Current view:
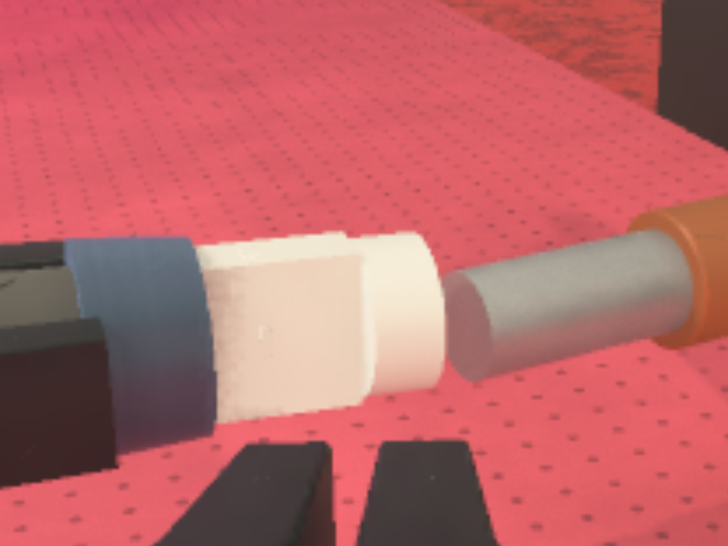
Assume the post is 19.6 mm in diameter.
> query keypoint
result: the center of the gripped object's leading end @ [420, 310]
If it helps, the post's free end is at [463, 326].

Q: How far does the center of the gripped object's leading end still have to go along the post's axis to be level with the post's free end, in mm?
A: 10 mm
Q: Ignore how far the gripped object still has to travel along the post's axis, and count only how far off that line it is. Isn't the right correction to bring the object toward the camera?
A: No
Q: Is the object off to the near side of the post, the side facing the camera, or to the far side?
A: near
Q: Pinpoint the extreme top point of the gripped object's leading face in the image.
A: [410, 232]
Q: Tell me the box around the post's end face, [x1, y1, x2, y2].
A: [436, 271, 492, 381]
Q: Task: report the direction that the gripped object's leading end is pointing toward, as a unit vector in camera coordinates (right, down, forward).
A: [0.96, -0.12, 0.27]
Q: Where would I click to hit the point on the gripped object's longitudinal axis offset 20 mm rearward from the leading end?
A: [303, 324]
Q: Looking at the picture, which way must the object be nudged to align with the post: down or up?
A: Down
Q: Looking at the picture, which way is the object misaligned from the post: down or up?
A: Up
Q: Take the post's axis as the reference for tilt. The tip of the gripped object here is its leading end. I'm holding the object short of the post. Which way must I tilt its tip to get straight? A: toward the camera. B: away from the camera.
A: B
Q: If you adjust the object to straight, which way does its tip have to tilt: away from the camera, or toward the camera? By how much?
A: Away from the camera, 8 degrees
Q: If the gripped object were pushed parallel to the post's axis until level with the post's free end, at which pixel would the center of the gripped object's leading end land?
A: [475, 298]
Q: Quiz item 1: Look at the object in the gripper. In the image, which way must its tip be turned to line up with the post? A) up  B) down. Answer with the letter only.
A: A
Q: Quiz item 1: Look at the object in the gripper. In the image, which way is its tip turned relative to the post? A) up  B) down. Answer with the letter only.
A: B
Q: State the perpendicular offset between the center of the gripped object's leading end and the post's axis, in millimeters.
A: 8
